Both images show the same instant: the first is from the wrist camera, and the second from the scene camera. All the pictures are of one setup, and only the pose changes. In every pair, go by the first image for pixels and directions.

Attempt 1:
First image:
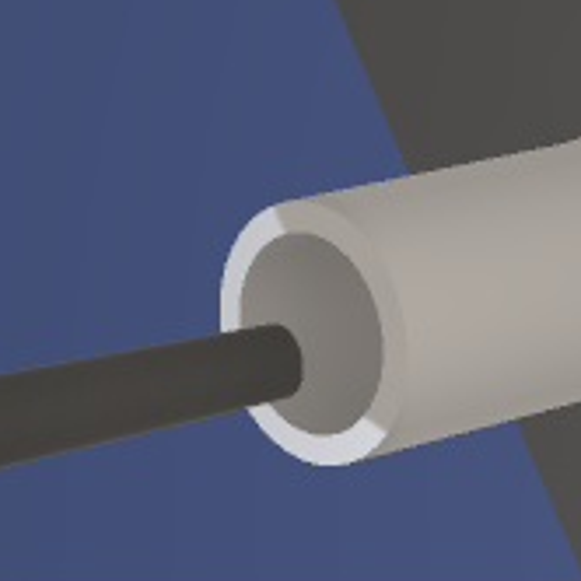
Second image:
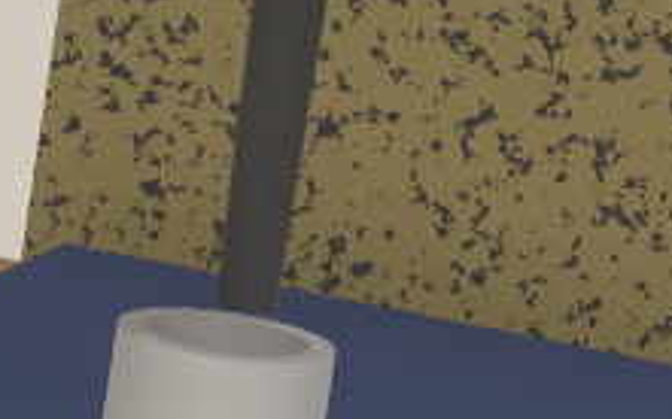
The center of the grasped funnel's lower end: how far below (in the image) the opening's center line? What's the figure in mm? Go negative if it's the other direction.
1.6
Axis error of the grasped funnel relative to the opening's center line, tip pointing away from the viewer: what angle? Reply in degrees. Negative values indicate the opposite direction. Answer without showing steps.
-1
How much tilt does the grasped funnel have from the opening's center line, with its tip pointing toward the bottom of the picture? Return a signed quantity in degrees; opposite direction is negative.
1
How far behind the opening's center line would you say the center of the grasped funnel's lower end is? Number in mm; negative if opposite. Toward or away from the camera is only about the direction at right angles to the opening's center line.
0.2

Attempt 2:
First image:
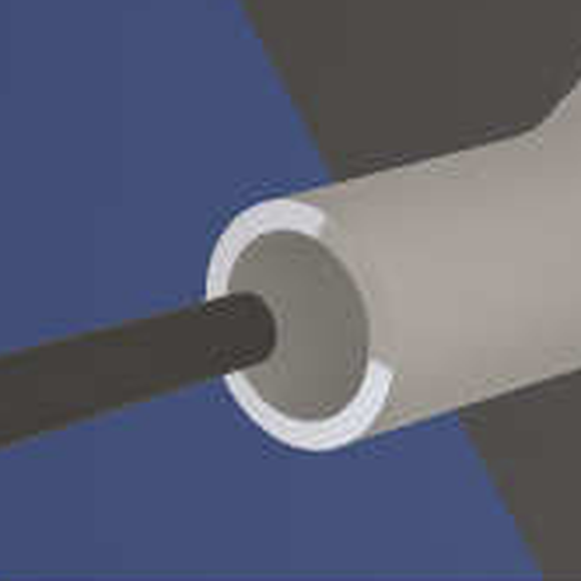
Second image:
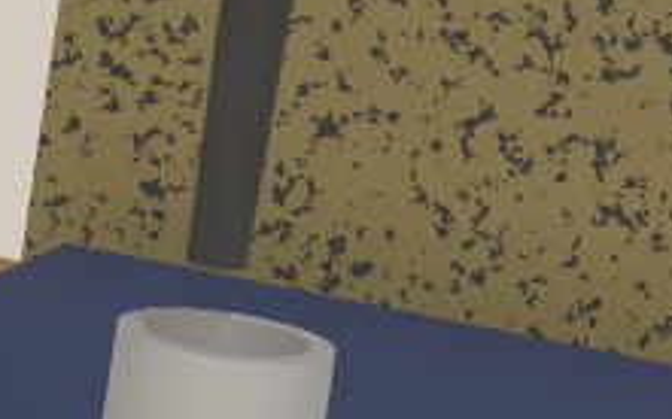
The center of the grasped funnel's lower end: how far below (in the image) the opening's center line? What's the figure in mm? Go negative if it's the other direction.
-1.0
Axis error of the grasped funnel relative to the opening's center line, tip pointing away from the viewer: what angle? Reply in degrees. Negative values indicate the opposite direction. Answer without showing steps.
0
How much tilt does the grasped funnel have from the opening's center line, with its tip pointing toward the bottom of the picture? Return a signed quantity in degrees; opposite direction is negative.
0
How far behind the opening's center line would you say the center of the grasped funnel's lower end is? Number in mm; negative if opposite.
-2.8

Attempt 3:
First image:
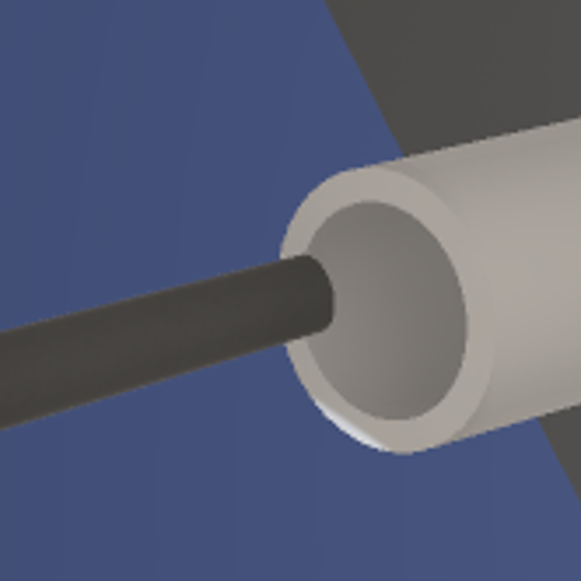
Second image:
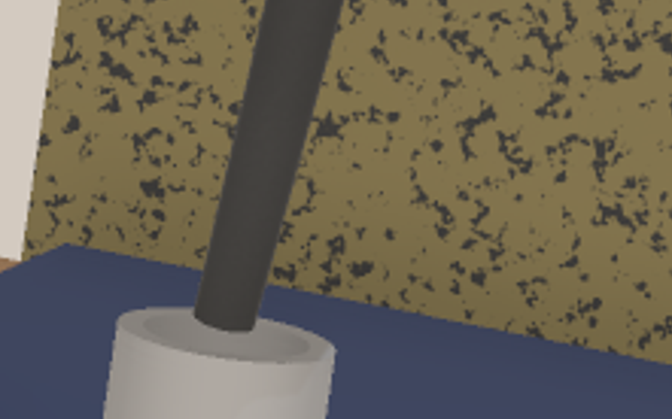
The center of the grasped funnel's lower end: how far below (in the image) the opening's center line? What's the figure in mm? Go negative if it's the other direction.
-2.9
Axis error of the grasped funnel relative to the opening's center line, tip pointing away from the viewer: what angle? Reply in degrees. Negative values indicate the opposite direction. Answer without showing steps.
-9
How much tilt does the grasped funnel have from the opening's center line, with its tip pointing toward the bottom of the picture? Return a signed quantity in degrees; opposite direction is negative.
-1
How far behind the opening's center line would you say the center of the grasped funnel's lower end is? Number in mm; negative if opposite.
4.0

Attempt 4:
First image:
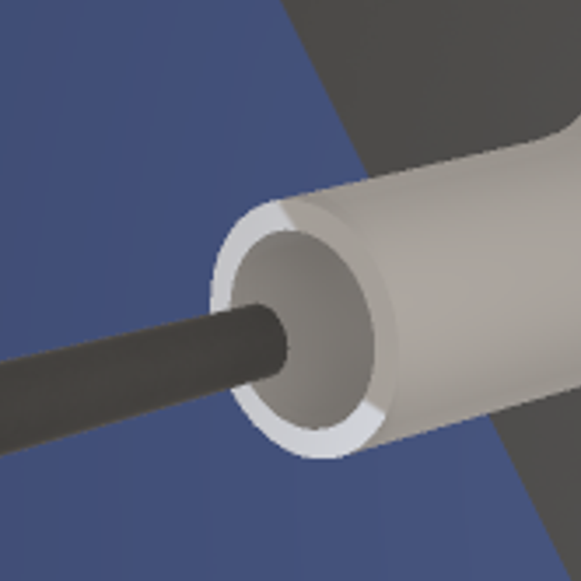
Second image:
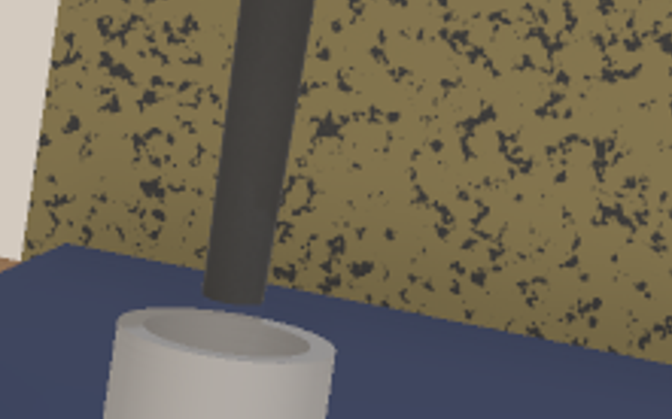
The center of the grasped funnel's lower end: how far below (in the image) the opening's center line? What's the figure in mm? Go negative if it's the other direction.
0.0
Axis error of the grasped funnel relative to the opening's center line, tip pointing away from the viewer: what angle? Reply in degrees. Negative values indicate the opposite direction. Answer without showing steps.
0
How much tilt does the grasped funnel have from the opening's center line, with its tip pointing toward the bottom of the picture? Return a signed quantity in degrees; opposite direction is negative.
0
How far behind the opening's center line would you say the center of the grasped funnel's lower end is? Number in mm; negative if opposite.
0.0

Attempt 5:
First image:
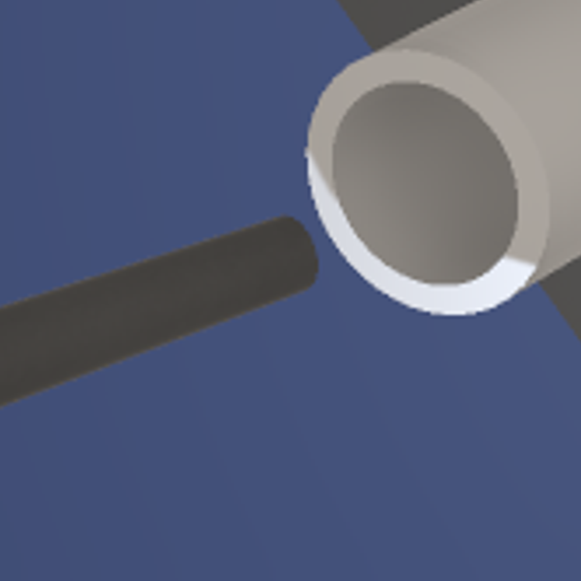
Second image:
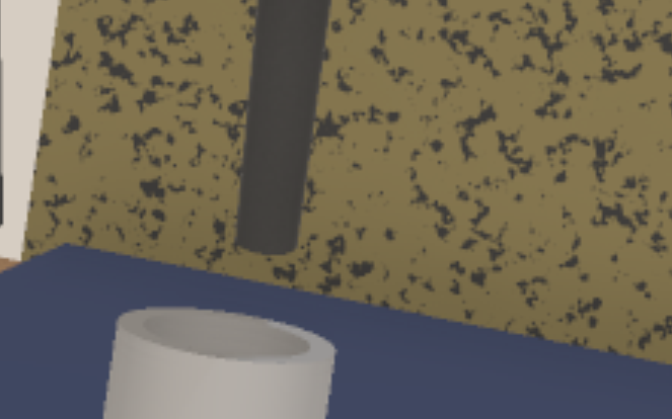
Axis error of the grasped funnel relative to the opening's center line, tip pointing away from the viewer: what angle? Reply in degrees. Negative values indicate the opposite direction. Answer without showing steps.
-7
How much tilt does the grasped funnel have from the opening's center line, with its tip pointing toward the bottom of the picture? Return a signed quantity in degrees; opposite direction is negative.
8
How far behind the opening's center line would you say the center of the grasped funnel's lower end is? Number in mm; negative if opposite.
4.5

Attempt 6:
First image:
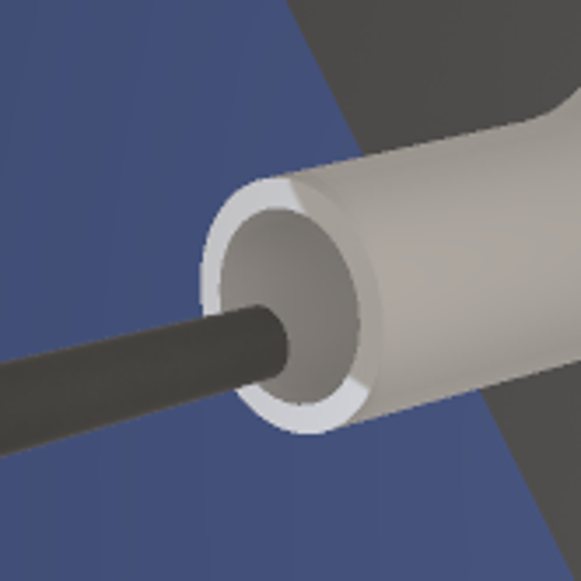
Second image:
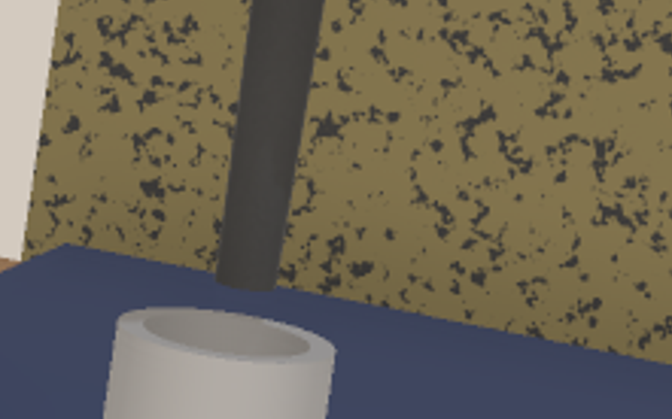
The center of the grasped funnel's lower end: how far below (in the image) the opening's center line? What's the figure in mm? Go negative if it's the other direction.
2.5
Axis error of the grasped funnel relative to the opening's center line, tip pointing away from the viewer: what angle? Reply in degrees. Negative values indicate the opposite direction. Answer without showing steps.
0
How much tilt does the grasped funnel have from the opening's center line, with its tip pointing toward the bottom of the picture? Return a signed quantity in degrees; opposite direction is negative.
0
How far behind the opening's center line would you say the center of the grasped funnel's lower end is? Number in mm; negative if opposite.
-2.2
